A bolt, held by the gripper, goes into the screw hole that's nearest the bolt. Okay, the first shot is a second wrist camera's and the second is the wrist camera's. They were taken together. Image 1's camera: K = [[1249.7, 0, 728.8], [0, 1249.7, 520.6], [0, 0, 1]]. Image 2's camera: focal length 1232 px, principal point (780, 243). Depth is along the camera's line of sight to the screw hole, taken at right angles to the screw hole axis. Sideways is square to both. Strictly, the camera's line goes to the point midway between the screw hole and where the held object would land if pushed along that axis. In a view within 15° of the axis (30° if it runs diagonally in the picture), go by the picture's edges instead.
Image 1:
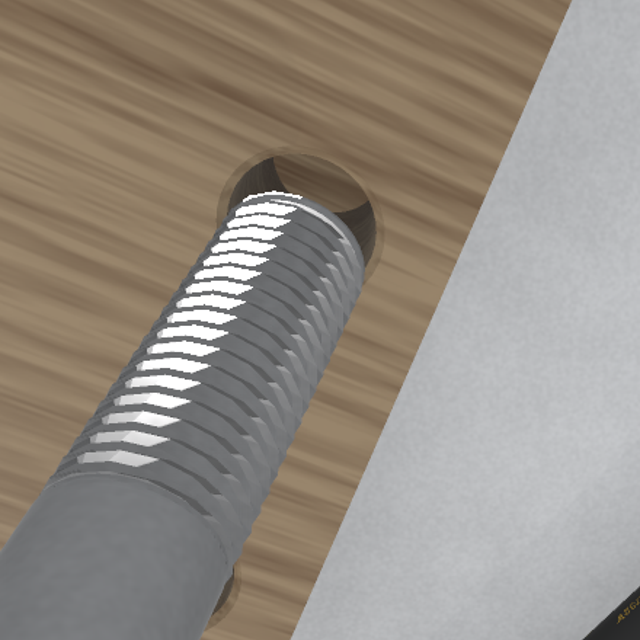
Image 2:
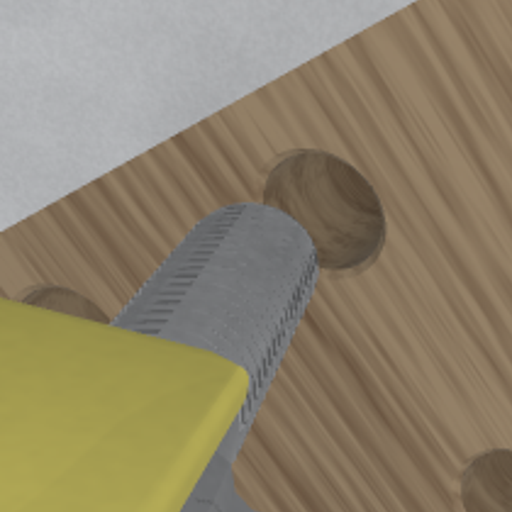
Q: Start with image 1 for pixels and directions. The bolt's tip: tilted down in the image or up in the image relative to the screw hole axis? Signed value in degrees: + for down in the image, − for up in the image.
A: -17

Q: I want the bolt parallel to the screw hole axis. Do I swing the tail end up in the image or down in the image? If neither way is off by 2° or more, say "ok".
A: Up

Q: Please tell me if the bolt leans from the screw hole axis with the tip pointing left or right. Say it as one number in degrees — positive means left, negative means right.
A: -14

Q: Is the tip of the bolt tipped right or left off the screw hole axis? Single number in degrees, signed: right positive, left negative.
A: 14
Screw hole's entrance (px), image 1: (302, 228)
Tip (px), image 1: (294, 255)
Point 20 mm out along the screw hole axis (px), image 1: (280, 281)
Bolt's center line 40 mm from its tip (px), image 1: (99, 603)
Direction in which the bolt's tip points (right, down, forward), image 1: [0.02, -0.66, 0.75]
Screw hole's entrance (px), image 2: (318, 215)
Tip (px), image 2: (253, 261)
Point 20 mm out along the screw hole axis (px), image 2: (202, 303)
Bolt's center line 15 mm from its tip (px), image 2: (216, 319)
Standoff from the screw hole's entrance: 11.5 mm
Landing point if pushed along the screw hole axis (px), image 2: (315, 214)
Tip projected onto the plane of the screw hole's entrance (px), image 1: (305, 227)

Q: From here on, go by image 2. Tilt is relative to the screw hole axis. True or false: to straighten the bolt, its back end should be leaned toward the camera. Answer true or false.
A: false

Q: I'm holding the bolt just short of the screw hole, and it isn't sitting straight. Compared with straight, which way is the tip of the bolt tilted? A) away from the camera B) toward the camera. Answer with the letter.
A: A
